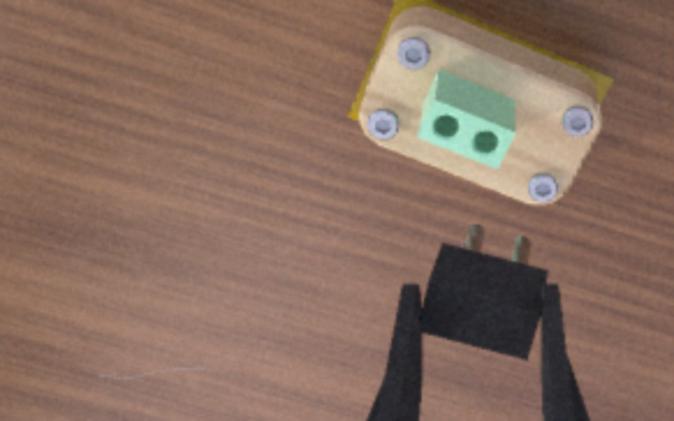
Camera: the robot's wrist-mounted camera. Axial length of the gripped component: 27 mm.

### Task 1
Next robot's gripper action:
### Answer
Swing the gripped component's tail end 7° to the right and 4° further from the camera, pivoting on its tip. Twist it 11° clockwise, as seen from its tail end. Move the gripped component 6.4 mm to the left and 6.7 mm nearer to the camera. Then guide it straight in.
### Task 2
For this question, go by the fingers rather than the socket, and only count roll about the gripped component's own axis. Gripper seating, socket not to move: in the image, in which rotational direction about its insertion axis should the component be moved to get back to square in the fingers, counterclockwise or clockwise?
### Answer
Counterclockwise
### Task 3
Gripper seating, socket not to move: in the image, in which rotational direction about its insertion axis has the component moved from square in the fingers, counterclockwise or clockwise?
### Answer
Clockwise
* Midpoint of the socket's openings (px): [466, 135]
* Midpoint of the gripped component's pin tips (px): [499, 238]
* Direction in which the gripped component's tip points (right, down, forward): [0.11, -0.44, 0.89]
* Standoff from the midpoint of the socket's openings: 26.4 mm
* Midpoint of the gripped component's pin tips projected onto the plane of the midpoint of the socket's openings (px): [499, 168]
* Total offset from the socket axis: 9.2 mm
